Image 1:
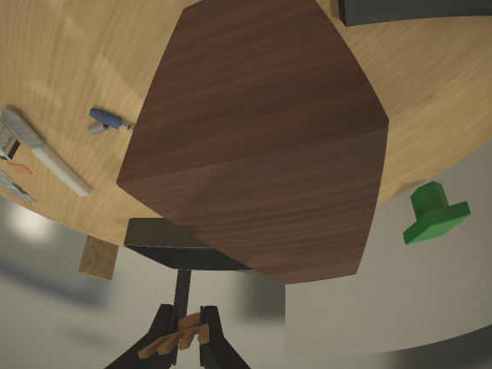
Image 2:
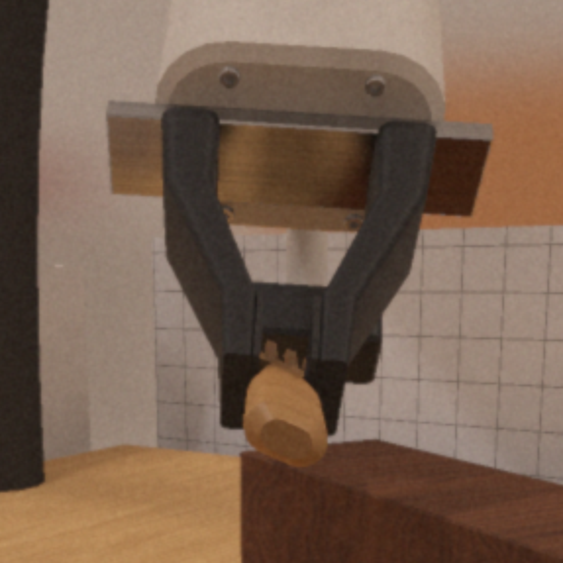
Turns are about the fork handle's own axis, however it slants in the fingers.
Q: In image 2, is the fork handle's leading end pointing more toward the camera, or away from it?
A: toward
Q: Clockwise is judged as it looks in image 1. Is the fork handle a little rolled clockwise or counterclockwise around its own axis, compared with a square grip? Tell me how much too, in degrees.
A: 20° counterclockwise
